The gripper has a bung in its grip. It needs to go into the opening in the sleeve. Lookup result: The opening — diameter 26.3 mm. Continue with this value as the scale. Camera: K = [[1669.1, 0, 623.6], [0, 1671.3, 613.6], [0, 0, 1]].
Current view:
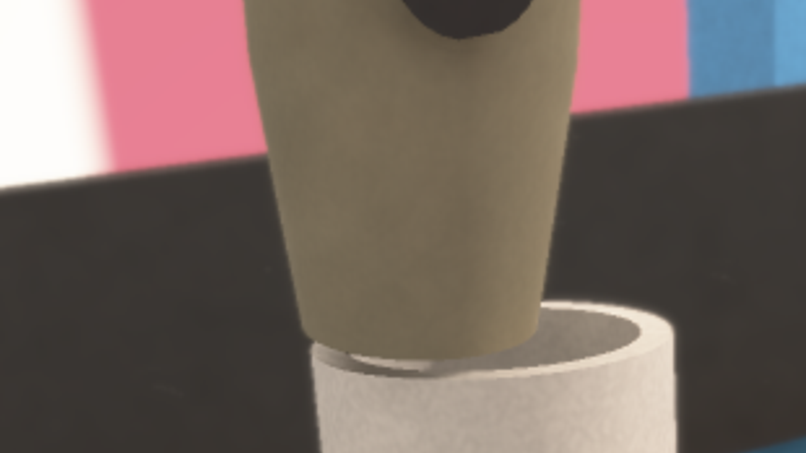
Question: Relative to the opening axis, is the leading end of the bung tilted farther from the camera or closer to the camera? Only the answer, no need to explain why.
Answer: farther
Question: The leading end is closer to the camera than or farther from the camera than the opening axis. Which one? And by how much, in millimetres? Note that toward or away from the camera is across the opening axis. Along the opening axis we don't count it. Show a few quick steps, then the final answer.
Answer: Leading end at [420, 323], opening at [493, 336]
Gap along the axis ≈ 2.6 mm
Pushed straight in, it lands at [423, 353]
Its miss has a component of 12.7 px closer to the camera
Scale that way ≈ 2.43 px/mm
Offset = 12.7 / 2.43 = 5.2 mm
So: 5.2 mm closer
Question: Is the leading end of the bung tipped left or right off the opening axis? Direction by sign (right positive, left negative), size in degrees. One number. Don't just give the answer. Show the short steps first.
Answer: Leading end at [420, 323]
20 mm back along its center line: [415, 78]
If it were straight, that would be at [400, 75]
The difference has a component of 15.5 px right
At about 12.62 px/mm, that's 15.5 / 12.62 = 1.2 mm
Its tail end leans asin(1.2 / 20) = 3° that way, so its leading end points left
So: -3
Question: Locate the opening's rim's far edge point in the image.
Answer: [488, 308]
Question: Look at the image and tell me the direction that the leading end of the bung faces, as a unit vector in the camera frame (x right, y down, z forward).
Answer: [-0.03, 0.89, 0.45]
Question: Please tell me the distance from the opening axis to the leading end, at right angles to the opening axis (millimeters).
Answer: 8.0
